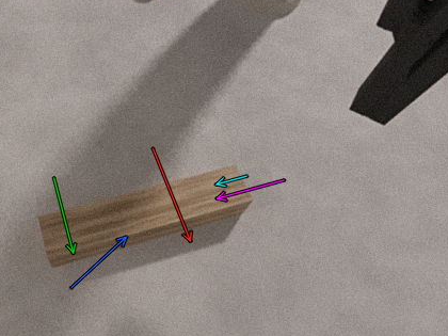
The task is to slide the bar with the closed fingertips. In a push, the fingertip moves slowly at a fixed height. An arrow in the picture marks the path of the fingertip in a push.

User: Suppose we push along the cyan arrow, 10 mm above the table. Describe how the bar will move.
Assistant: It slides along with almost no turn.
